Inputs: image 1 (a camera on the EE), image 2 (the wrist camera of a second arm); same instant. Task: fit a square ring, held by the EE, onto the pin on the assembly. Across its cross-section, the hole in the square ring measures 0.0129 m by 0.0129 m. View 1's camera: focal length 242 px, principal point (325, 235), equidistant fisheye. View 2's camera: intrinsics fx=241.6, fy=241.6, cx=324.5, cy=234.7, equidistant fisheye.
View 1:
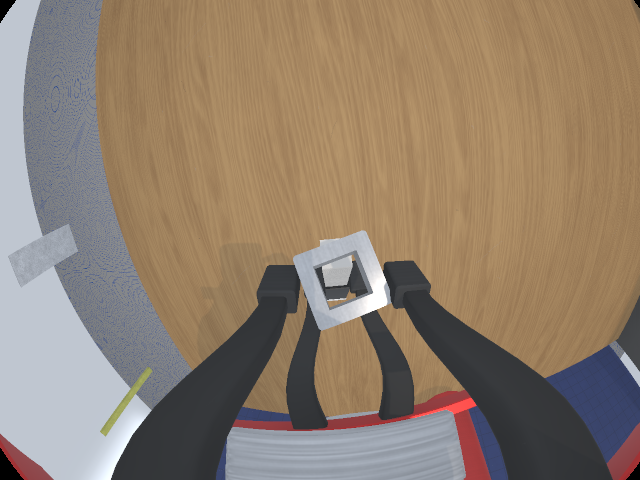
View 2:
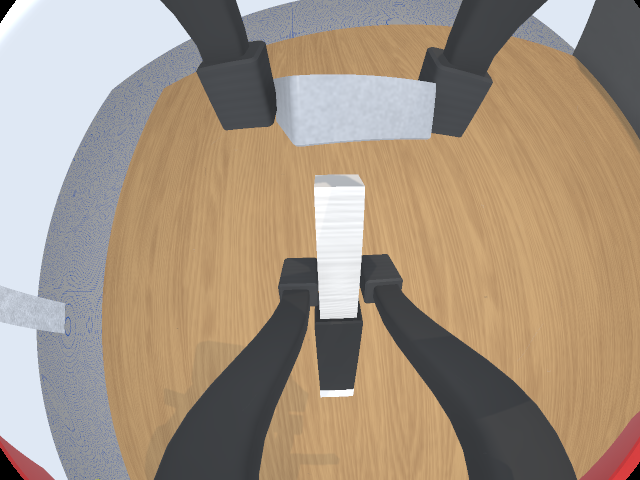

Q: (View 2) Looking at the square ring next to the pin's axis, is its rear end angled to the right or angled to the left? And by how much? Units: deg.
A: Right, 1°

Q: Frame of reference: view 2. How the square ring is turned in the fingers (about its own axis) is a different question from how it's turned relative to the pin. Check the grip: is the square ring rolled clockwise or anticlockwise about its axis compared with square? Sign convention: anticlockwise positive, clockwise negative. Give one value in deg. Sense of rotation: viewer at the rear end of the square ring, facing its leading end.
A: 19

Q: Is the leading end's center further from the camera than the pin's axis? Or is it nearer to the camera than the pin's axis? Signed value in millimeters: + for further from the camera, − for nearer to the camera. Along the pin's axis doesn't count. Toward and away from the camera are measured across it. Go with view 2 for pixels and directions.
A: -13.4

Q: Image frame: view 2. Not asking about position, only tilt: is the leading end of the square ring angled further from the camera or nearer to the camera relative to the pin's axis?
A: Further

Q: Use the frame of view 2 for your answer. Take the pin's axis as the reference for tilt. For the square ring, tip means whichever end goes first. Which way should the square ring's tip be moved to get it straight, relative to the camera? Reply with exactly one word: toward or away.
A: toward

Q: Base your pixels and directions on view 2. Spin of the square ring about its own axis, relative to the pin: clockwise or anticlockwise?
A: Anticlockwise

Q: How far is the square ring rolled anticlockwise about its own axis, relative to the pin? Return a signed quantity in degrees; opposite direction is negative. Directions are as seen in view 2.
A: 16
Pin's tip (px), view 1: (335, 252)
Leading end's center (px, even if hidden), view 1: (341, 280)
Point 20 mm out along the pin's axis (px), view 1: (336, 233)
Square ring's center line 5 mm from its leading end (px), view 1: (342, 280)
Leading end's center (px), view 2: (344, 125)
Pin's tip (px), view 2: (338, 180)
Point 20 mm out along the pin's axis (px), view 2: (337, 98)
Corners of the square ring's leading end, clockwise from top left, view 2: (275, 121), (371, 115), (433, 139), (294, 148)
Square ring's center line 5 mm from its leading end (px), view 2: (344, 98)
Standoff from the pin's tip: 13.9 mm
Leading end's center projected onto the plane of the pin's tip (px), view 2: (344, 197)
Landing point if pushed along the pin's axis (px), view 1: (340, 287)
